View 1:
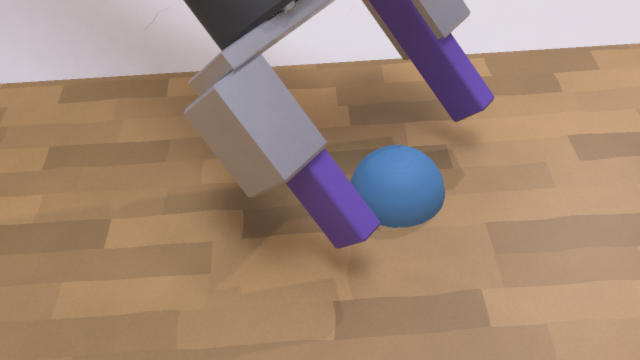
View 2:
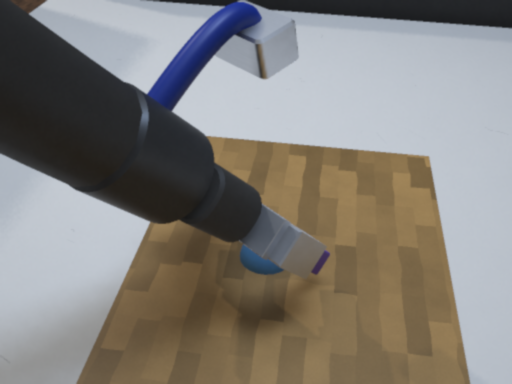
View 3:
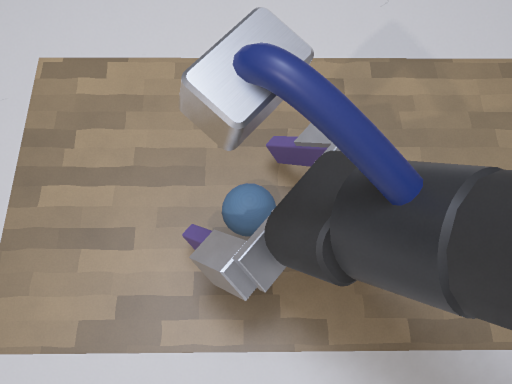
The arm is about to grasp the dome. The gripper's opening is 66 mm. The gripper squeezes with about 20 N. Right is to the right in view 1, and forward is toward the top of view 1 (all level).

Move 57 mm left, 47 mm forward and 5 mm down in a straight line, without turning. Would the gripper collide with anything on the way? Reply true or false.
false
